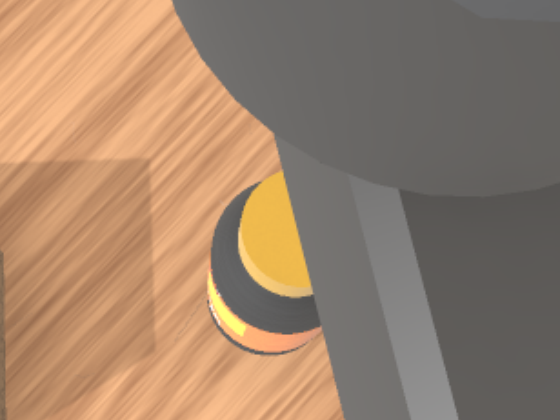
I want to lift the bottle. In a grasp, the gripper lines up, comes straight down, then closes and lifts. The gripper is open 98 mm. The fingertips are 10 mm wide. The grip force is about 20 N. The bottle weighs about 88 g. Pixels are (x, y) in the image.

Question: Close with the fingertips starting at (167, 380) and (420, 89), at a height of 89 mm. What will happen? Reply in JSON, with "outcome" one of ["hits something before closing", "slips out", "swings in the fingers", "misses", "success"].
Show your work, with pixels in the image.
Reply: Way in: clear.
The fingers overlap it by 24 mm from their tips.
Width at the pads: 30 mm
Once gripped, the pads press on it about 25° from head-on.
Weight: about 88 g
Center of mass: (280, 269), 1 mm horizontally from the middle of where it's gripped
The pads can hold that.
Answer: {"outcome": "success"}
